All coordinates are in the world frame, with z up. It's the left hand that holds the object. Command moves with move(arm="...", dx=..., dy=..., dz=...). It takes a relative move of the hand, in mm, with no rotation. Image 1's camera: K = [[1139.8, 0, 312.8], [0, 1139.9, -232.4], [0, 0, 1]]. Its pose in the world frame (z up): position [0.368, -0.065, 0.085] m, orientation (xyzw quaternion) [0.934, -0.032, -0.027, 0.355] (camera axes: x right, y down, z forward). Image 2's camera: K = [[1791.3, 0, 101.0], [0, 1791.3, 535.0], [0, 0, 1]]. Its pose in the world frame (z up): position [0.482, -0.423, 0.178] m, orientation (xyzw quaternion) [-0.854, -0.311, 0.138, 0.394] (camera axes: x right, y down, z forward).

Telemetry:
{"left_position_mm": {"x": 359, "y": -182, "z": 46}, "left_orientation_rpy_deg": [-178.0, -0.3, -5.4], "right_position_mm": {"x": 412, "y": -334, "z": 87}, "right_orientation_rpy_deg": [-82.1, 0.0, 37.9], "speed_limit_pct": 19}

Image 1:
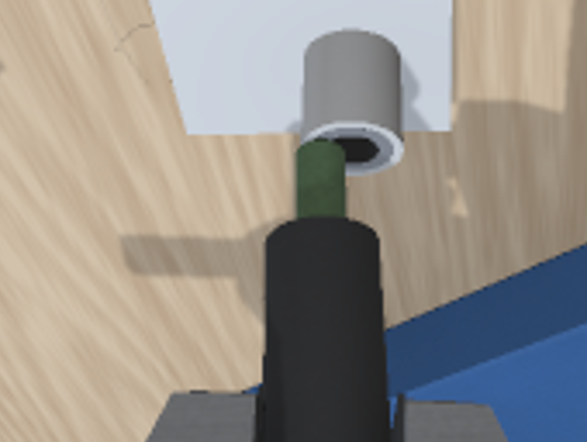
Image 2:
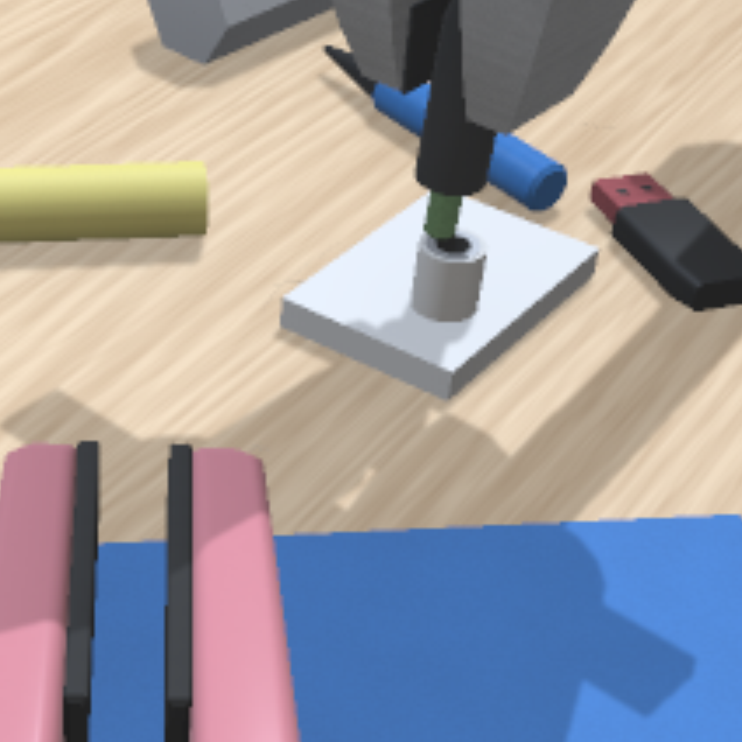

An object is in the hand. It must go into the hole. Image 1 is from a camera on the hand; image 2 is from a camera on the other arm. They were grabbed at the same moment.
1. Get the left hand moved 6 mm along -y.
move(arm="left", dx=0, dy=-6, dz=0)
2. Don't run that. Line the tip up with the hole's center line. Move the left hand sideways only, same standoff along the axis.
move(arm="left", dx=4, dy=-1, dz=0)
